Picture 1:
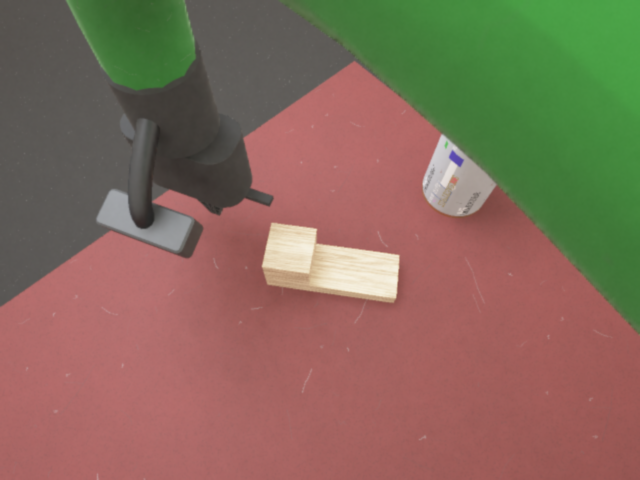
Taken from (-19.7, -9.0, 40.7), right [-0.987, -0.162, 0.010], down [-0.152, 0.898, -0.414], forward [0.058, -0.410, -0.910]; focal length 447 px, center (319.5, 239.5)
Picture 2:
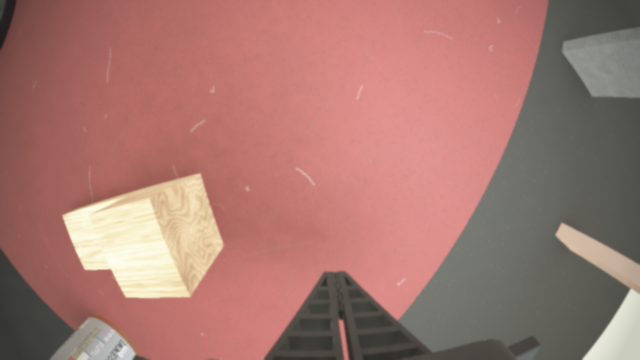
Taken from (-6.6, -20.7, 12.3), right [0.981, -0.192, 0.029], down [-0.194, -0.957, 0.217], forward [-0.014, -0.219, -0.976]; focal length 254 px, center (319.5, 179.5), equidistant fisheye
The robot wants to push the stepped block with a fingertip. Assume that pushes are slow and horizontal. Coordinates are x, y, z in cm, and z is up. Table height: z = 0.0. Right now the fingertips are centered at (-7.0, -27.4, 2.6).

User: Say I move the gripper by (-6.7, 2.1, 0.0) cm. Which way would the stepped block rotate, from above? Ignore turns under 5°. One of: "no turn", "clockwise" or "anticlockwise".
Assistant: no turn

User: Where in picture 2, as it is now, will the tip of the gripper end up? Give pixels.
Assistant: (187, 256)

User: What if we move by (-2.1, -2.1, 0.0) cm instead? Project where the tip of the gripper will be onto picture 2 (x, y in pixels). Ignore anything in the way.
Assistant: (300, 315)
